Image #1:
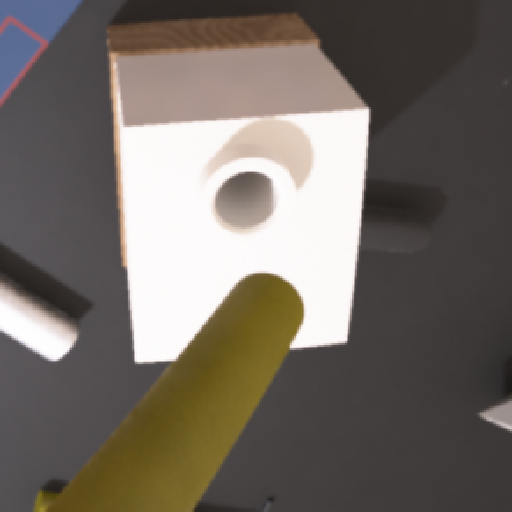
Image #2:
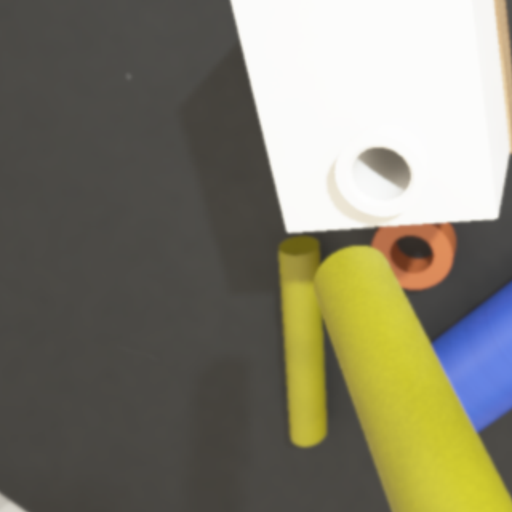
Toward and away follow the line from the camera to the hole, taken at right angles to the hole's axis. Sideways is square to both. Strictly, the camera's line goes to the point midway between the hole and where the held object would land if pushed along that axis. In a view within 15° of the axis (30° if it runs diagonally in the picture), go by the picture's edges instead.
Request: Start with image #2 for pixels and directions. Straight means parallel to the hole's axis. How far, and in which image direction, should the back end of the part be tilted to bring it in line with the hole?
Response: 28° to the left

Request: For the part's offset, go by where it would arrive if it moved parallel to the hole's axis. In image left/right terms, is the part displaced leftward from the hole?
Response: No

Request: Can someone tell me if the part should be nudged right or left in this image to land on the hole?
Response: It should be nudged left.

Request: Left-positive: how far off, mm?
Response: -5.1 mm
